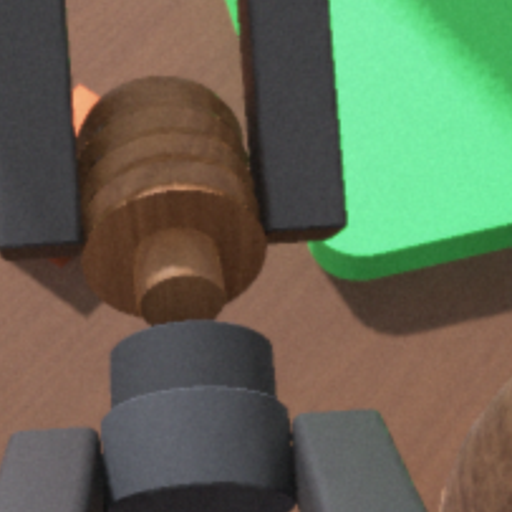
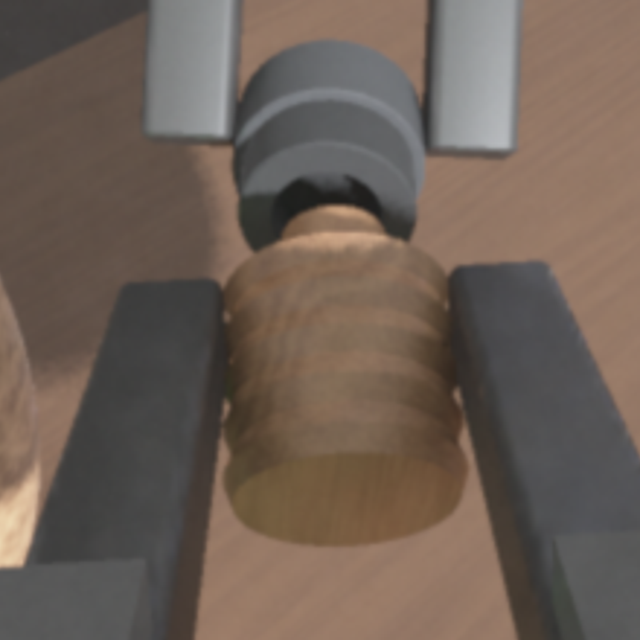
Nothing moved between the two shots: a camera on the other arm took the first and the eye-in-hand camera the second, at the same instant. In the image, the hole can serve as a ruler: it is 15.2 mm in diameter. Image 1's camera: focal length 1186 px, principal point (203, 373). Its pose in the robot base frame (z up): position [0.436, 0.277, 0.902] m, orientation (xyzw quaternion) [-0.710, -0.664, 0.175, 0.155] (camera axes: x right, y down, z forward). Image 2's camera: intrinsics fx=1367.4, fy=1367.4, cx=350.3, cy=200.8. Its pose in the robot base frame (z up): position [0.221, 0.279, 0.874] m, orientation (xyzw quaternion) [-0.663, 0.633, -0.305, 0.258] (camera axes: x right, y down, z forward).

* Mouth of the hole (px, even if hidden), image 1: (190, 352)
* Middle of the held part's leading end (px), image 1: (182, 304)
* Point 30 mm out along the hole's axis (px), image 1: (179, 174)
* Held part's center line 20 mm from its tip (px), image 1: (167, 209)
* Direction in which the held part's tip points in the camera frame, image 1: [0.13, 0.78, -0.61]
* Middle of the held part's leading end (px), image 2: (333, 235)
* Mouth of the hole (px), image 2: (327, 217)
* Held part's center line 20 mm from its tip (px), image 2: (340, 372)
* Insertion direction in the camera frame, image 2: [0.00, -0.60, 0.80]
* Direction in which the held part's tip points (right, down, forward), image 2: [-0.05, -0.81, 0.59]
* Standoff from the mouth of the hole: 6.8 mm
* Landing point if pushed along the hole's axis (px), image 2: (334, 203)
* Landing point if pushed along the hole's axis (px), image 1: (184, 347)
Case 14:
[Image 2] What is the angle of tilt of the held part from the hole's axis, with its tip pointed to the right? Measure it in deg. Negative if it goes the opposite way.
-4
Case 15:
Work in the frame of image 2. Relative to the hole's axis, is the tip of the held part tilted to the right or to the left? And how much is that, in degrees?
Left, 4°
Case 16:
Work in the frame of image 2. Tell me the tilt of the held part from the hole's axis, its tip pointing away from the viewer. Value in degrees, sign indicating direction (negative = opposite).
-17
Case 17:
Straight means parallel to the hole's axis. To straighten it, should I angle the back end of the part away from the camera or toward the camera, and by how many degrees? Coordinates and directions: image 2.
Toward the camera, 17 degrees
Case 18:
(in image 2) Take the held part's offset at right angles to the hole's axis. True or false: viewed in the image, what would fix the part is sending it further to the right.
False
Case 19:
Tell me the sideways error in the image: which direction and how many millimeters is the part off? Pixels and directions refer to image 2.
Right, 0.9 mm
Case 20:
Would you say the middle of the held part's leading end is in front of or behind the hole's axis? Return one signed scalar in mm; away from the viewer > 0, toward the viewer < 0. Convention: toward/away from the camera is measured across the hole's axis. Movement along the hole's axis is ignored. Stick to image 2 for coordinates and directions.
-2.3
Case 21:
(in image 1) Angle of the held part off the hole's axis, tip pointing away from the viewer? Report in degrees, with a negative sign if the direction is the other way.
-17
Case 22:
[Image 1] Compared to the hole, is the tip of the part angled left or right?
Right.
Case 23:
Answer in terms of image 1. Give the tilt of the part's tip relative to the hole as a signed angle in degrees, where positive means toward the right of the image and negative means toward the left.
+4°
